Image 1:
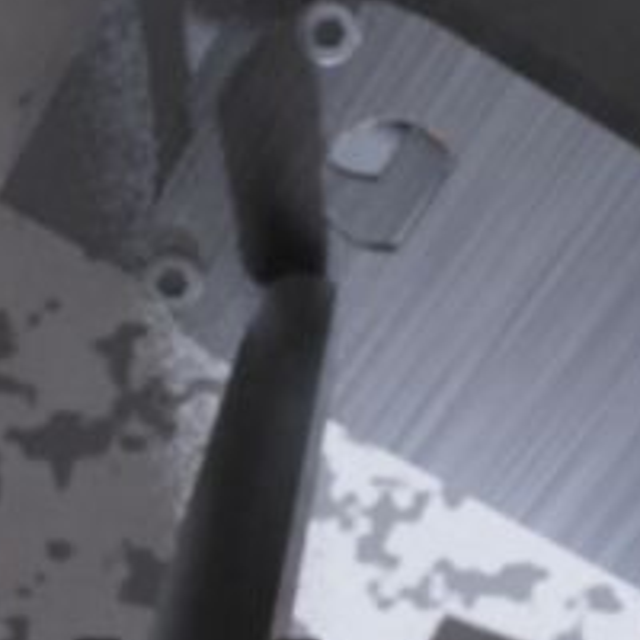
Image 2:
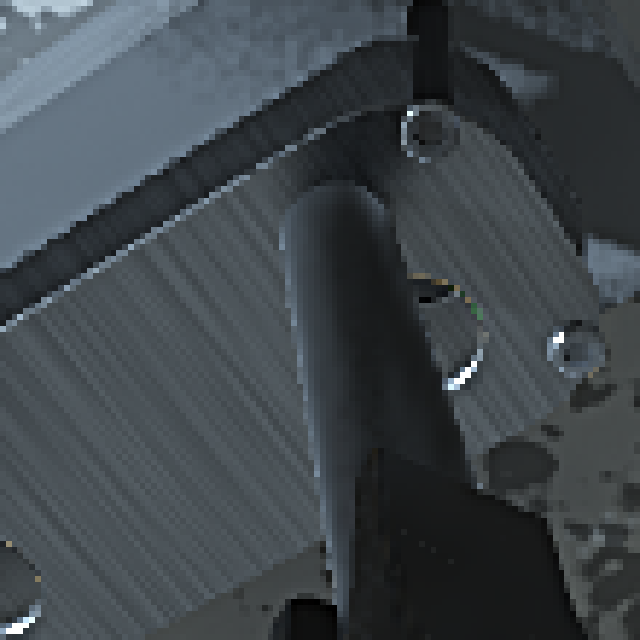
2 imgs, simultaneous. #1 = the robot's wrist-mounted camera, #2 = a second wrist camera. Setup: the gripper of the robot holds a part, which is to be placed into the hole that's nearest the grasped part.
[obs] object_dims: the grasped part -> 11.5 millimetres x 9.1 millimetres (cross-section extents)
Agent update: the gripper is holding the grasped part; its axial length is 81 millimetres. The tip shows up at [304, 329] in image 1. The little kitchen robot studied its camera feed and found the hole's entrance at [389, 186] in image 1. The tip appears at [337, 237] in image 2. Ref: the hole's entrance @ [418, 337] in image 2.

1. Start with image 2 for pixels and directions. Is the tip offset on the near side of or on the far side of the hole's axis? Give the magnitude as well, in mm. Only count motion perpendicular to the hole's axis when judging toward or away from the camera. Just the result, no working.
Near side, 13 mm

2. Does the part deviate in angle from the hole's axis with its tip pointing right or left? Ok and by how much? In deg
Left, 7 degrees

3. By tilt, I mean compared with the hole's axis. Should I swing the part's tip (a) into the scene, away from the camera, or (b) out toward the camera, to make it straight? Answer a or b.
b

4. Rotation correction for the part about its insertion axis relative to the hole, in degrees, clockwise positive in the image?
+31

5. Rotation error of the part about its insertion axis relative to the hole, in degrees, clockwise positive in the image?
-31
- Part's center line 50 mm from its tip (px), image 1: [255, 539]
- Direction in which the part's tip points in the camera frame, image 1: [0.13, -0.42, 0.90]
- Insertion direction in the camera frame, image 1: [0.01, -0.49, 0.87]
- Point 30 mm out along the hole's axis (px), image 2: [417, 482]
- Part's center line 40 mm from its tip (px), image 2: [375, 397]
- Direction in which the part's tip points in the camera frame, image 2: [-0.11, -0.40, 0.91]
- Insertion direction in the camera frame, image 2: [0.01, -0.47, 0.88]
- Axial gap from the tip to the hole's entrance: 5 mm
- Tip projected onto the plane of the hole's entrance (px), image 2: [338, 219]
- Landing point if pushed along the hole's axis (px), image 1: [302, 312]
